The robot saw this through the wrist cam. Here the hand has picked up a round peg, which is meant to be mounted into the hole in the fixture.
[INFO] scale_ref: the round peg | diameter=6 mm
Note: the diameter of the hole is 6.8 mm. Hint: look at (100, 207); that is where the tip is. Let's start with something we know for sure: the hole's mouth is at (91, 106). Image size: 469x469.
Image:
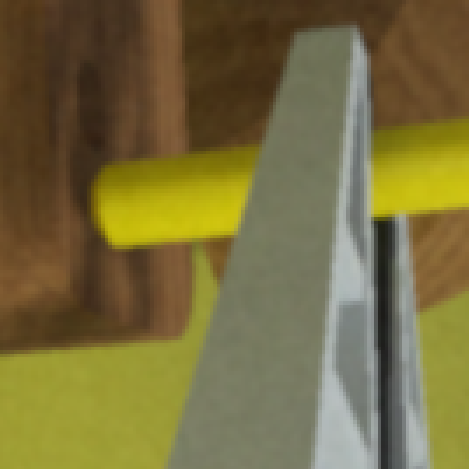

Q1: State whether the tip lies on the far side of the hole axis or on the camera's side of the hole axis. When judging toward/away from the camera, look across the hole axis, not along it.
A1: camera's side

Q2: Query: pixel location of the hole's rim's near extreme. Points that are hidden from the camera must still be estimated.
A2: (77, 106)

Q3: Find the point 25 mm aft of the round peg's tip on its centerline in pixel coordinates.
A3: (443, 165)

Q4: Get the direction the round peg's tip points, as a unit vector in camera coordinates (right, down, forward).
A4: [-0.96, 0.12, 0.24]

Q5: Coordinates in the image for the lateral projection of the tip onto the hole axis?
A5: (111, 103)

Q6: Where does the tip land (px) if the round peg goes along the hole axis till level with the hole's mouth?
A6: (79, 209)

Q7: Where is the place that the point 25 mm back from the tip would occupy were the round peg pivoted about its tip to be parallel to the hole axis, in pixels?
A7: (444, 170)
